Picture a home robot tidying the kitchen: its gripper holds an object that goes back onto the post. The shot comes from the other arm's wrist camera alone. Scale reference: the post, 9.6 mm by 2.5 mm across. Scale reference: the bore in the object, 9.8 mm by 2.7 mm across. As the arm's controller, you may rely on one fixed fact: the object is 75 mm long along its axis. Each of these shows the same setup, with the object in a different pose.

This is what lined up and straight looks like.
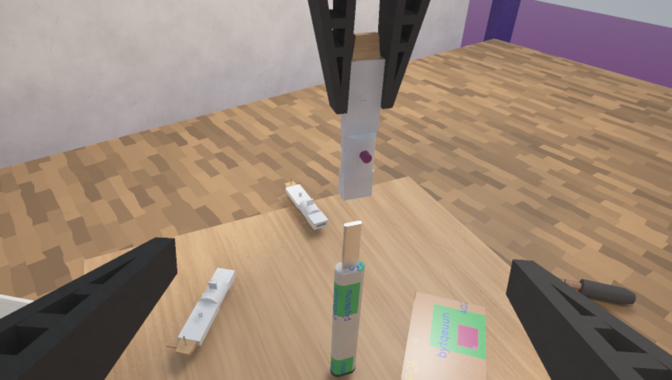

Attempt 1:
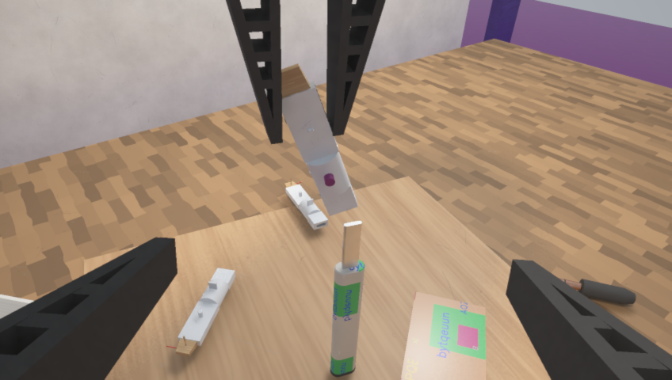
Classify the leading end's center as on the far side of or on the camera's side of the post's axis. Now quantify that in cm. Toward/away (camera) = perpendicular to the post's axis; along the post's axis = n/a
Camera's side, 0.3 cm
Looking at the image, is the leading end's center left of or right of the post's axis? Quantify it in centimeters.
Left, 0.5 cm
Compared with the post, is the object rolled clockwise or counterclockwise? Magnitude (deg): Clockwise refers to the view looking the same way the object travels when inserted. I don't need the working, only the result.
Clockwise, 11 deg
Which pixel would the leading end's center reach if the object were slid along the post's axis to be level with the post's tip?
[341, 226]

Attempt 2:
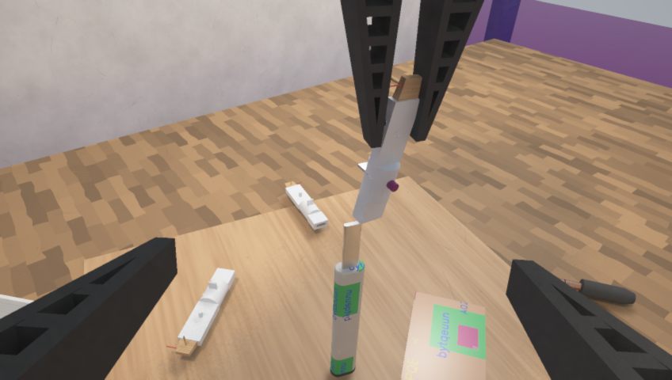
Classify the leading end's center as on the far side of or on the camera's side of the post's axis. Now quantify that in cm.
Far side, 0.3 cm
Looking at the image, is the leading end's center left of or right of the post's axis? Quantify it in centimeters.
Right, 0.7 cm
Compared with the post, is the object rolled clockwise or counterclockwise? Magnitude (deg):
Counterclockwise, 17 deg
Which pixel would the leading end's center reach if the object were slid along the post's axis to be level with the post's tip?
[366, 221]

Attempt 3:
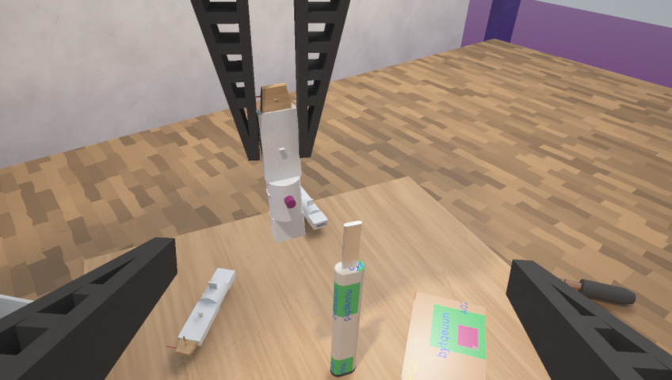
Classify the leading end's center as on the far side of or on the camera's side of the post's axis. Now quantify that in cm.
Camera's side, 1.0 cm
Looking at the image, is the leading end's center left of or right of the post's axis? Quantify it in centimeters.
Left, 3.1 cm
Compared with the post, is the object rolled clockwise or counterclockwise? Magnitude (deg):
Counterclockwise, 3 deg
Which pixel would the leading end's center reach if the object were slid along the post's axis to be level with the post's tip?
[289, 235]

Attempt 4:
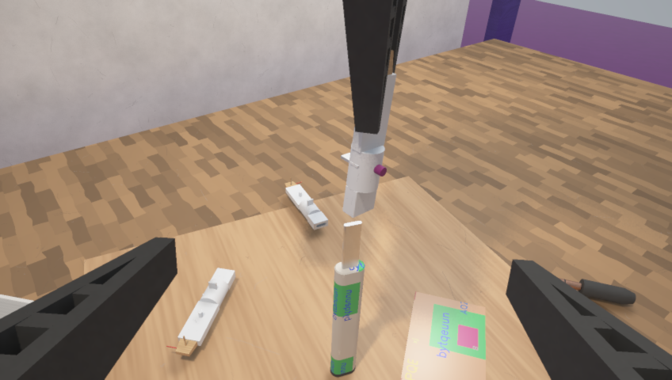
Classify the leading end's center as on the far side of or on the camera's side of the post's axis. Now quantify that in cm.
Camera's side, 0.4 cm
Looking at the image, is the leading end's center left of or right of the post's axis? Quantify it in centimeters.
Right, 0.2 cm
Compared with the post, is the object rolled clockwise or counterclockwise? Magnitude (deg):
Counterclockwise, 24 deg
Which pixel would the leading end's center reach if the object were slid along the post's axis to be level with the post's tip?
[356, 229]

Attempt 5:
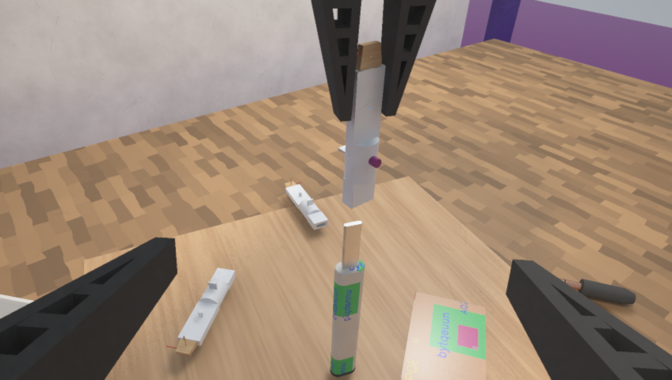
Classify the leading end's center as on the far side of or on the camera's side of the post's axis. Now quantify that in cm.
Far side, 0.1 cm
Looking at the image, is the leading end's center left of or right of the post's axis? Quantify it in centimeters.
Right, 0.2 cm
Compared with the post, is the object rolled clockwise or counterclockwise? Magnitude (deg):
Counterclockwise, 20 deg
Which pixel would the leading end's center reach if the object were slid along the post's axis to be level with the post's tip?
[356, 223]

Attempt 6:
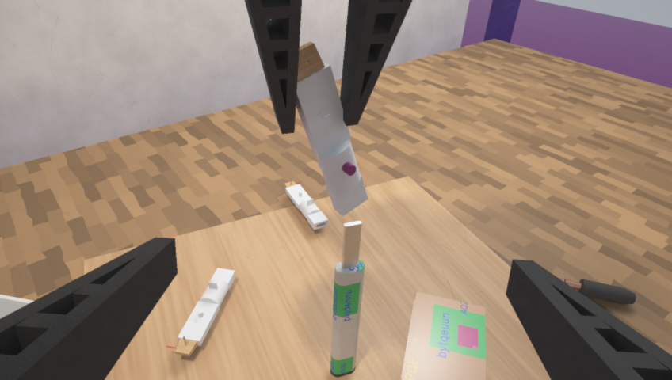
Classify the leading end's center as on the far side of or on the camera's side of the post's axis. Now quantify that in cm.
Camera's side, 1.3 cm
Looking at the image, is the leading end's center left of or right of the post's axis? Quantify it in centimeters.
Left, 0.1 cm
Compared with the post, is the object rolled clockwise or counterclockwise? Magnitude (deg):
Counterclockwise, 14 deg
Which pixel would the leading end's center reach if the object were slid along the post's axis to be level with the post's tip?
[348, 240]

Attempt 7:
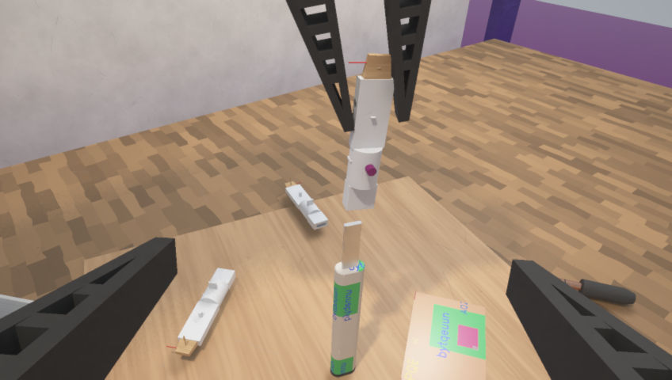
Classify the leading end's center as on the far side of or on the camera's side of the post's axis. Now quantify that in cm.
Far side, 0.4 cm
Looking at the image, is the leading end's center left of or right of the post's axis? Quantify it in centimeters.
Right, 0.2 cm
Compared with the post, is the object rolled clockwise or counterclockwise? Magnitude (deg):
Clockwise, 3 deg
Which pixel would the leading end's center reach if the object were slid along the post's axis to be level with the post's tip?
[356, 218]
